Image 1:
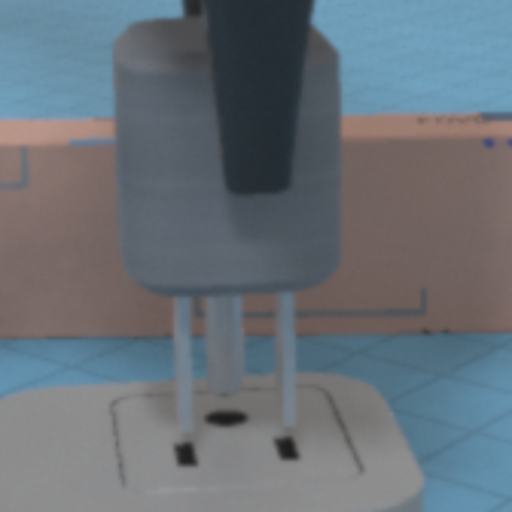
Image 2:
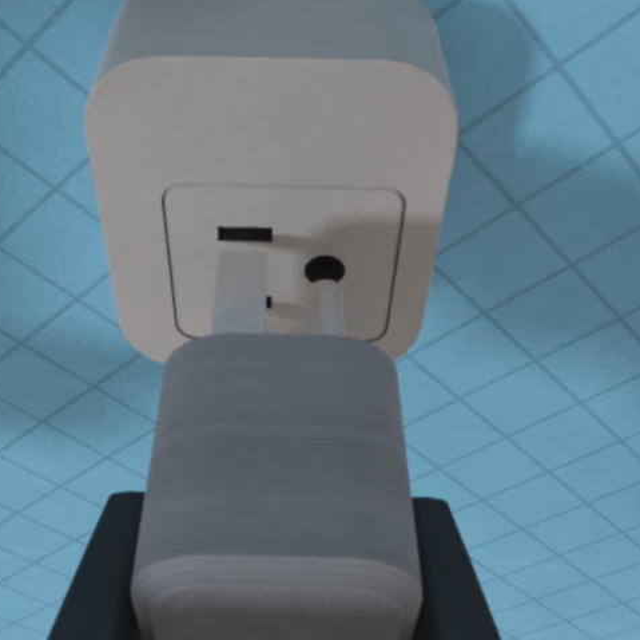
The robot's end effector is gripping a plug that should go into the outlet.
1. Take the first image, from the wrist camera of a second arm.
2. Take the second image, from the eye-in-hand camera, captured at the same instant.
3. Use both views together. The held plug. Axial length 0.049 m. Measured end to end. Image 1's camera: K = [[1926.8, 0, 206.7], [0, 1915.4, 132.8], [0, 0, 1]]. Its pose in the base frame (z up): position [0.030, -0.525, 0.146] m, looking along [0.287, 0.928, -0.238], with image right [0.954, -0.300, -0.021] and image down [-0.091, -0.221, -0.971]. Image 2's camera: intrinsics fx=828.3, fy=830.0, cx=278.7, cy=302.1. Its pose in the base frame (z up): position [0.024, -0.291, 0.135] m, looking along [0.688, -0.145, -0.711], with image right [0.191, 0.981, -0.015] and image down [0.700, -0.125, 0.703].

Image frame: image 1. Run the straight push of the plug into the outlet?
Yes. It's lined up and straight, so slide it straight in.
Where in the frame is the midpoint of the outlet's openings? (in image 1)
(231, 435)
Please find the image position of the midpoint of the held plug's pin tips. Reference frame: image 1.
(230, 407)
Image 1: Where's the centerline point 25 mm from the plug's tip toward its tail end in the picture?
(227, 219)
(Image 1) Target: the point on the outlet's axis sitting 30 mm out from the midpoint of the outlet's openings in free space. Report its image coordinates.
(227, 210)
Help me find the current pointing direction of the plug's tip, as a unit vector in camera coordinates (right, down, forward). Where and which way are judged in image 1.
[0.02, 0.97, 0.24]
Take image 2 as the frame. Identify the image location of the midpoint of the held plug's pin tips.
(282, 289)
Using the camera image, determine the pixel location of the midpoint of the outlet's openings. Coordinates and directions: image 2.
(282, 270)
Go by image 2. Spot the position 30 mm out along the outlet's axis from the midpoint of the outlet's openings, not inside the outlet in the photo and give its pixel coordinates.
(279, 448)
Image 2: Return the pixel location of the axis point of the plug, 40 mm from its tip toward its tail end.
(277, 560)
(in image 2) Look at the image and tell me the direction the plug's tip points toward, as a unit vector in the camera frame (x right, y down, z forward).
[0.02, -0.70, 0.71]
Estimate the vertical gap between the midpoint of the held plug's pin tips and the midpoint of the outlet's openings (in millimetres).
3.8 mm
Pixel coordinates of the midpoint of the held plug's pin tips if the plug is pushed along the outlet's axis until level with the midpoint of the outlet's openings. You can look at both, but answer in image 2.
(282, 270)
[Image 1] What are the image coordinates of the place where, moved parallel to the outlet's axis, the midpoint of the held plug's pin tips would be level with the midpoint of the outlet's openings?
(231, 435)
